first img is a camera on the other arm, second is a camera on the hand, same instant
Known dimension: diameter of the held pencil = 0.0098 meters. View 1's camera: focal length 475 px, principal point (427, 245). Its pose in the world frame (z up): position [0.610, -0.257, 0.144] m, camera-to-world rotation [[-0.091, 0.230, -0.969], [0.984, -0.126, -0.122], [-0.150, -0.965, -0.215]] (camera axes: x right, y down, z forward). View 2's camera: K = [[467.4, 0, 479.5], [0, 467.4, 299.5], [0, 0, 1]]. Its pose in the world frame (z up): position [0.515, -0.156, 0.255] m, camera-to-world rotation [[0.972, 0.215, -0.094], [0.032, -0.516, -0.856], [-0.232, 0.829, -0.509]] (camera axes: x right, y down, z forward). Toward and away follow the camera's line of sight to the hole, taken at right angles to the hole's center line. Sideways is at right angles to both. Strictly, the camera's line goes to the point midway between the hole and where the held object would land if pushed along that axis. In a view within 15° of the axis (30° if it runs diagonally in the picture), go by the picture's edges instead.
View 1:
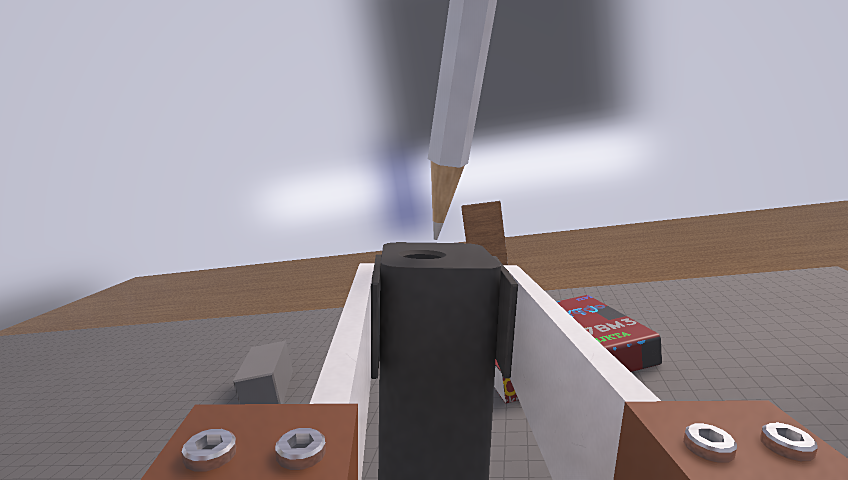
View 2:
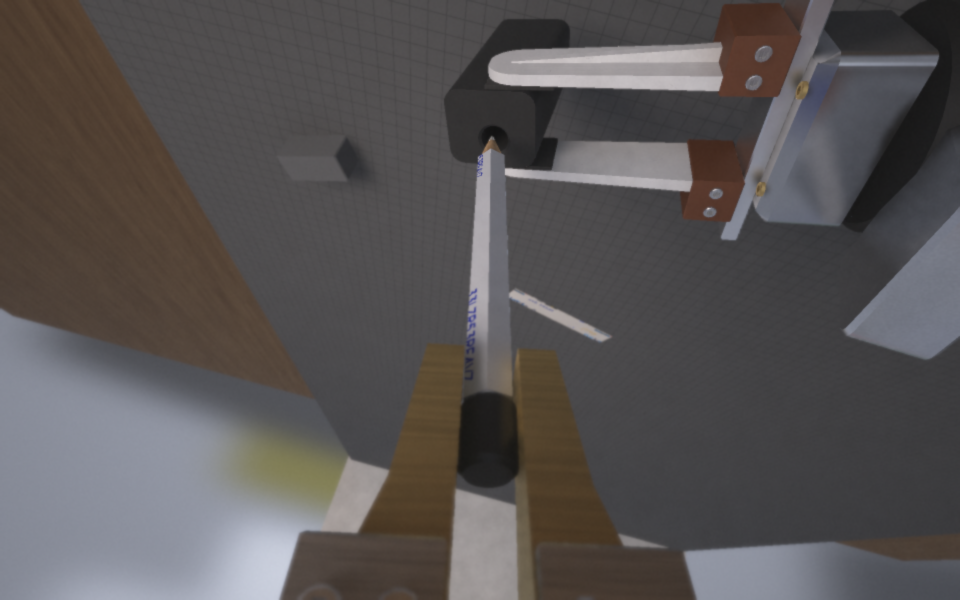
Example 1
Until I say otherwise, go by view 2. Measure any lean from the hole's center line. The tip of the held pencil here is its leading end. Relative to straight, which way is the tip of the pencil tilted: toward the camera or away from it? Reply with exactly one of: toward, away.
away
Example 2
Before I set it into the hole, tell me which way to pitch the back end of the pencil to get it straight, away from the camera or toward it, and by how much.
Away from the camera by 12°
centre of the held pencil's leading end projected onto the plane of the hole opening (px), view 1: (435, 254)
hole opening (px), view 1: (422, 254)
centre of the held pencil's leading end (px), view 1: (435, 239)
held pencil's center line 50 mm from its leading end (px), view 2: (491, 209)
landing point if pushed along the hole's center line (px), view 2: (494, 132)
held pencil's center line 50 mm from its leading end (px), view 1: (469, 26)
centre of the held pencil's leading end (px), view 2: (492, 137)
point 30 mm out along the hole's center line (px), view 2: (470, 185)
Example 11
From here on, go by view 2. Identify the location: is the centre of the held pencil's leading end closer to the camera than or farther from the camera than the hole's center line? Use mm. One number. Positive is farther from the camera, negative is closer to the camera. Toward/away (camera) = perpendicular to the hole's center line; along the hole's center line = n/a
-3.1
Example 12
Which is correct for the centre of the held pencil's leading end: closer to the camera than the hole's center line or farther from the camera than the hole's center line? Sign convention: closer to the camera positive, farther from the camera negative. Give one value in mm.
3.1
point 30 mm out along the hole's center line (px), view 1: (425, 135)
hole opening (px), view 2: (494, 140)
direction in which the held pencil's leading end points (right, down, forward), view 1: [-0.14, 0.90, 0.42]
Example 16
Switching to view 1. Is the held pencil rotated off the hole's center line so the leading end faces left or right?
left
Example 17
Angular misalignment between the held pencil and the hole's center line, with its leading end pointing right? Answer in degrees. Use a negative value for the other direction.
-6
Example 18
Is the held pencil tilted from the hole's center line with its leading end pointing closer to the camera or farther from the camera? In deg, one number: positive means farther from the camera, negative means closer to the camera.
15
